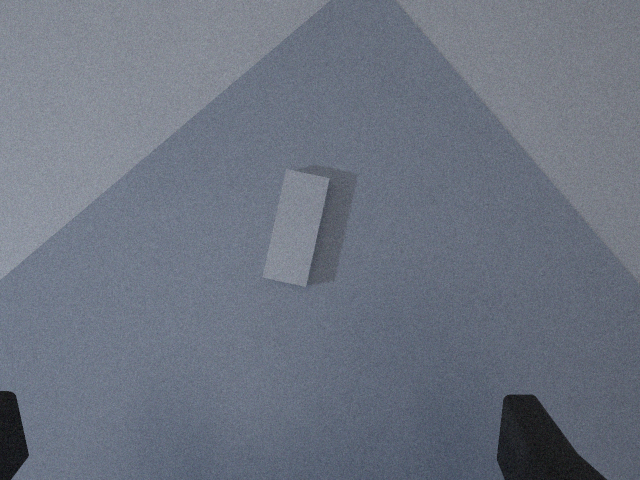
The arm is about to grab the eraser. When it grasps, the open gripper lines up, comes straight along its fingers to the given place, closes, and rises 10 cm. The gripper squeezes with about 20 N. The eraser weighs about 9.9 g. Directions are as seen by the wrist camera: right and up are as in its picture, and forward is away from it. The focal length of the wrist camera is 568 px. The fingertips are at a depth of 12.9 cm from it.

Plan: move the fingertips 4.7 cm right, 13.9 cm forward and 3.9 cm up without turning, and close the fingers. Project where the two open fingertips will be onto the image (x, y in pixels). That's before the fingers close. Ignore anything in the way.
[275, 248] and [507, 248]

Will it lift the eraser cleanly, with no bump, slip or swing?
No.

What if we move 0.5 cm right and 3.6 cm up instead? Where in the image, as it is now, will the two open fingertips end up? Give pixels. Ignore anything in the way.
[46, 269] and [523, 269]

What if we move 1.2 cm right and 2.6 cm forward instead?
[114, 394] and [511, 397]

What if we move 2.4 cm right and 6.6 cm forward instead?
[191, 363] and [509, 365]
